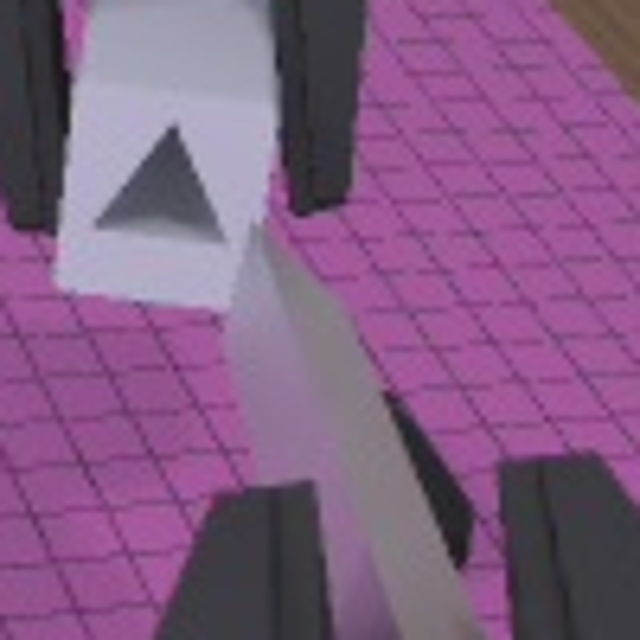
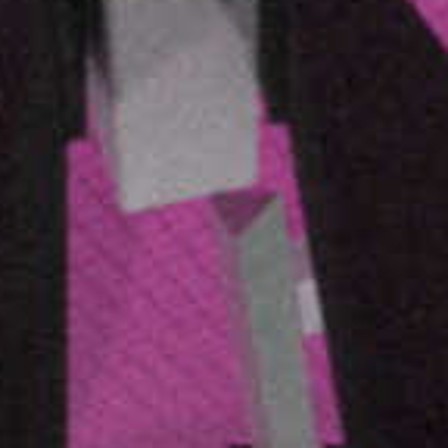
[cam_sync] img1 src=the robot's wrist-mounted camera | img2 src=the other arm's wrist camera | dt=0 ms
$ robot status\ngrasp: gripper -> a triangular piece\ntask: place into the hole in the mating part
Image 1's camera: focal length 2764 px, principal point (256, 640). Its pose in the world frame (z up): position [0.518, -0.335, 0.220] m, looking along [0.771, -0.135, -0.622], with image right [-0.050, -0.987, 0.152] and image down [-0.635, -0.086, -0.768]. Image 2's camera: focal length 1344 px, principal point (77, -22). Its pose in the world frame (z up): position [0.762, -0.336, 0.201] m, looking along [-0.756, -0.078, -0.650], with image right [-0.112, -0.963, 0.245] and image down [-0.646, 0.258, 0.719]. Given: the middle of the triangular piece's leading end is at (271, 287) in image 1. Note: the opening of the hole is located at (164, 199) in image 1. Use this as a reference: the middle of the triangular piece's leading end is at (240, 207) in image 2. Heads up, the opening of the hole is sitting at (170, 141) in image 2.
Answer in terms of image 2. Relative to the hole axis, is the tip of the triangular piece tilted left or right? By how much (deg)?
left, 6°
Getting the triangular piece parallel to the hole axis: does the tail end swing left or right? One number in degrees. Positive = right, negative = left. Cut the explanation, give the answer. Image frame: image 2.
-6
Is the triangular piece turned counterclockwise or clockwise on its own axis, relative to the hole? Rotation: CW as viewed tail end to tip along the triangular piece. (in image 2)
counterclockwise
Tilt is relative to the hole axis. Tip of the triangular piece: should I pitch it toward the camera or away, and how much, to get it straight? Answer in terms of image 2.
Toward, 4°
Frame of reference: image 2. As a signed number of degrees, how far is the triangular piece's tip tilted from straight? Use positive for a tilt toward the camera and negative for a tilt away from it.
-4°
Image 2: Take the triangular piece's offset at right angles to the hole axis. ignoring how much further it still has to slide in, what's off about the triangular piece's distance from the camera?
it's too far
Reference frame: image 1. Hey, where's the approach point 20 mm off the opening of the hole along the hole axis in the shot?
(154, 338)
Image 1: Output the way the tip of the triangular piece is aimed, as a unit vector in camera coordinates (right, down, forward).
[-0.10, -0.42, 0.90]
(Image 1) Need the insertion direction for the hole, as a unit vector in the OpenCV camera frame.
[0.00, -0.51, 0.86]
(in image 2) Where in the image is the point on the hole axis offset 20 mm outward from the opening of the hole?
(177, 281)
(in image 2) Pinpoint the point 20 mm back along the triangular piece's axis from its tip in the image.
(263, 345)
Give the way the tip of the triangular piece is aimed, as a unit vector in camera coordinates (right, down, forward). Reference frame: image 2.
[-0.19, -0.80, -0.57]
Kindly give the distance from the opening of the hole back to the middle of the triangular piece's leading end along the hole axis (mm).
11 mm
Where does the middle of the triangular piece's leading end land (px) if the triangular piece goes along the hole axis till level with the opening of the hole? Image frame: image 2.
(240, 125)
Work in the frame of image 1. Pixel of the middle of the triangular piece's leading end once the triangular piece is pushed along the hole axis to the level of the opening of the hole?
(270, 213)
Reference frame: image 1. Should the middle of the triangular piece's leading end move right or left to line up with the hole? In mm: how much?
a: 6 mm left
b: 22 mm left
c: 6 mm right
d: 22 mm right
a
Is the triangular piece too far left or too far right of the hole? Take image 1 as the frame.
right
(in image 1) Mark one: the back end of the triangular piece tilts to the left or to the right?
right
